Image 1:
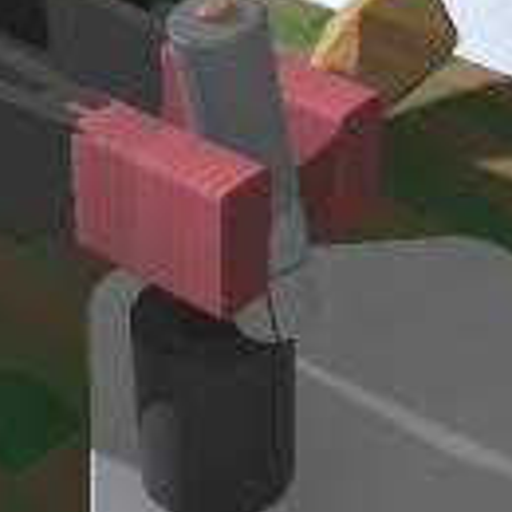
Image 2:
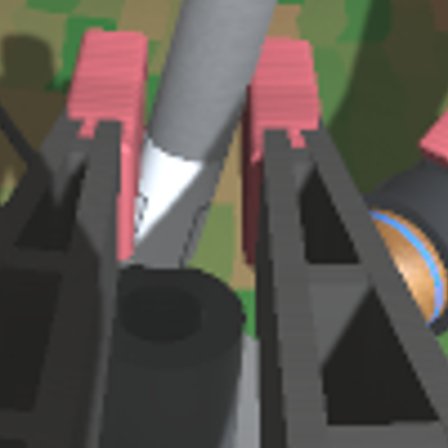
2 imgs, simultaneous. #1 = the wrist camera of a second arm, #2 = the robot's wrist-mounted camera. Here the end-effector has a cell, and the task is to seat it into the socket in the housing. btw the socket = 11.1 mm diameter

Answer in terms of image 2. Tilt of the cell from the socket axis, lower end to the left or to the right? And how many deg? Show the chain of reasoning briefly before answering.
Lower end at [155, 244]
30 mm back along its center line: [209, 66]
If it were straight, that would be at [160, 57]
The difference has a component of 49.8 px to the right
At about 8.51 px/mm, that's 49.8 / 8.51 = 5.9 mm
Its upper end leans asin(5.9 / 30) = 11° that way, so its lower end points to the left
Answer: Left, 11°
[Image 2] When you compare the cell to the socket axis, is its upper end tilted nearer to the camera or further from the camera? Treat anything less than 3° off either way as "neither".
neither
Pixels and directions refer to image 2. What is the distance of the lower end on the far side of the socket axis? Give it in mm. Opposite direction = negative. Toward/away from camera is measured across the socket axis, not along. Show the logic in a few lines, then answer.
Image 2: lower end at [155, 244], socket at [160, 313]
Image 1: lower end at [276, 312], socket at [211, 313]
Let g be the gap along the axis, d the offset away from image 2's camera, and s the offset to the right in image 2
s ≈ -0.9 mm
In image 2 it looks 9.4 mm out along the axis: 0.72 g + 0.69 d = 9.4
In image 1 it looks -0.2 mm out along the axis: 0.8 g - 0.39 d - 0.46 s = -0.2
Solving: g = 3.9 mm, d = 9.6 mm
Answer: 9.6
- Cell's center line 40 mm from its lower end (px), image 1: [222, 45]
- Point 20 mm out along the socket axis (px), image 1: [206, 178]
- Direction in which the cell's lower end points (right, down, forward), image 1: [0.16, 0.78, 0.61]
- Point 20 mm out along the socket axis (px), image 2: [164, 195]
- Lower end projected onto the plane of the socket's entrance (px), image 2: [154, 266]
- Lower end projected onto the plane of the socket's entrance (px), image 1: [277, 337]
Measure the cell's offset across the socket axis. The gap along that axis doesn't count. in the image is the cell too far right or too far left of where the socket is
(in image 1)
too far right
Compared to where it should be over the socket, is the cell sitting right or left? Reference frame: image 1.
right
